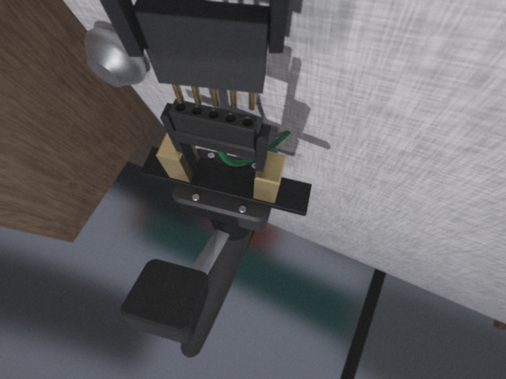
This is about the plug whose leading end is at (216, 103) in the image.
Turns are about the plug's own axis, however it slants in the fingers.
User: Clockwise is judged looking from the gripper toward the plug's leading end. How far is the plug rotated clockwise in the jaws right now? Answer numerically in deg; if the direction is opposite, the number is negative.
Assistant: 9
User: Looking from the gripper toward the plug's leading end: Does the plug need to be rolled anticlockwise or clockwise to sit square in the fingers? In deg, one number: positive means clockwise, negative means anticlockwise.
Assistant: -9
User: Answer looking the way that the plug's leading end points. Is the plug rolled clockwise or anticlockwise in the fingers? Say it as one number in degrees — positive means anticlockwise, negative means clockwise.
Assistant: -9
